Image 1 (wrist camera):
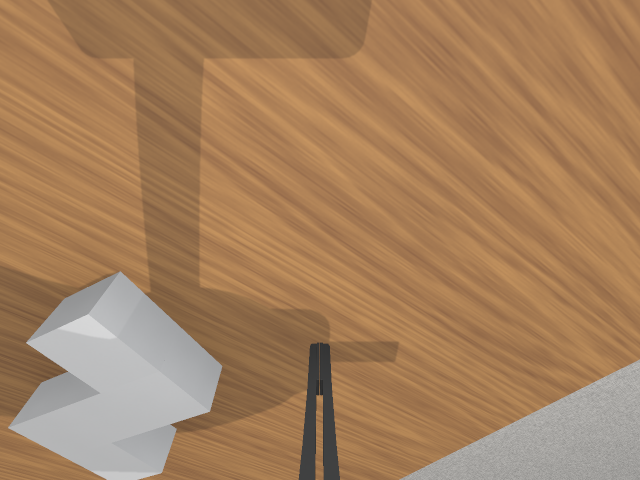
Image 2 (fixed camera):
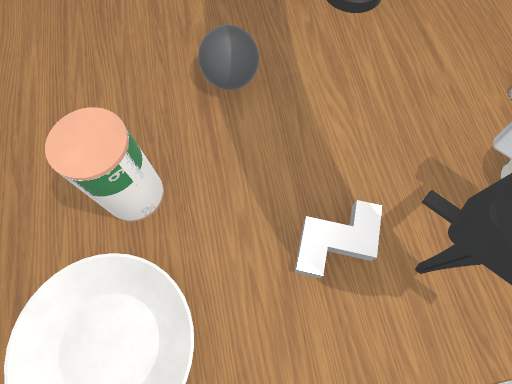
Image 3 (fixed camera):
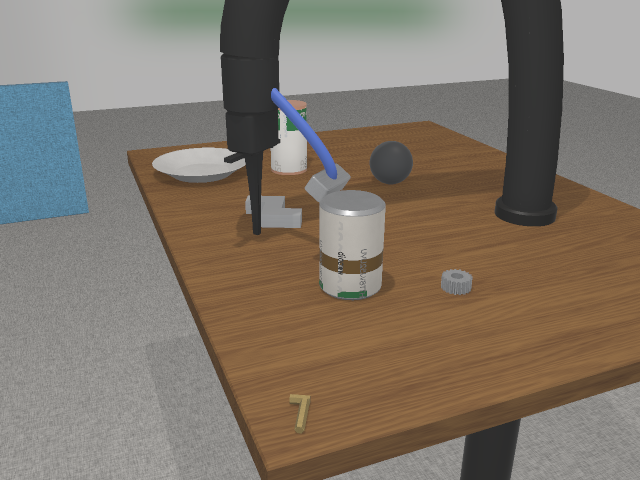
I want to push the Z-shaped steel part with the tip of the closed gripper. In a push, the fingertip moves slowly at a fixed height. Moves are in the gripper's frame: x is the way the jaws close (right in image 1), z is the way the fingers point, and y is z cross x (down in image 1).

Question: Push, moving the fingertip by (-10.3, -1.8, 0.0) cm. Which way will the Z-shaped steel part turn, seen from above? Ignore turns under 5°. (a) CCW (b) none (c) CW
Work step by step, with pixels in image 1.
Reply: The push goes from (319, 350) to (10, 314).
In image 1, it goes mostly left.
The center of mass is at (118, 395).
The push's line passes above the center of mass.
Pushing left, above the center of mass, turns it counterclockwise.
Answer: a

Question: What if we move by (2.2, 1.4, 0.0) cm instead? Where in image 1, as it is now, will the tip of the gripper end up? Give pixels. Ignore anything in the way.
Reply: (377, 374)

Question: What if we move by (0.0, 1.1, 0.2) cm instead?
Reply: (319, 364)
